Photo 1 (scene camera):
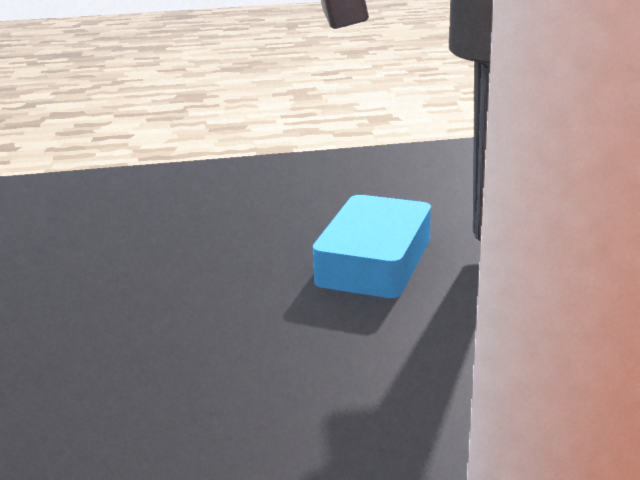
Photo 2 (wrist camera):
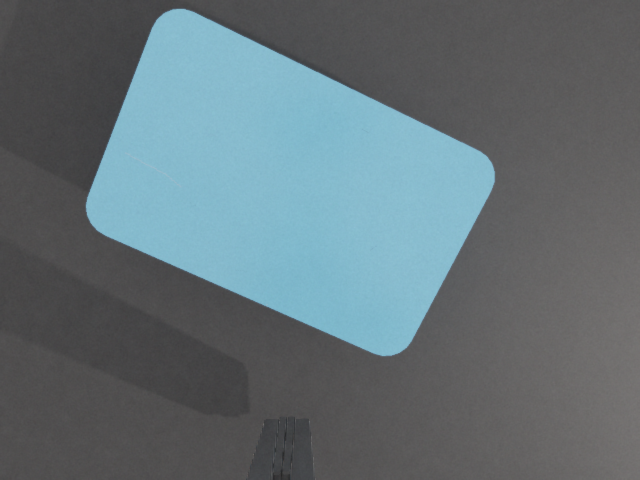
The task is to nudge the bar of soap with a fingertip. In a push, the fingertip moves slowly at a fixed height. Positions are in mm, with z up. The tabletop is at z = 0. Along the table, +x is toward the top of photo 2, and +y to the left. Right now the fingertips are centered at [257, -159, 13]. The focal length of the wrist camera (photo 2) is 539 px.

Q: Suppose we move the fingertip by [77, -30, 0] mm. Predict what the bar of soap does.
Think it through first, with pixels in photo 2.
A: The push goes from [288, 442] to [392, 185].
In photo 2, it goes mostly up.
The center of mass is at [292, 188].
The push's line passes right of the center of mass.
Pushing up, right of the center of mass, turns it counterclockwise.
Answer: It slides, and turns counterclockwise by about 45° (seen from above).
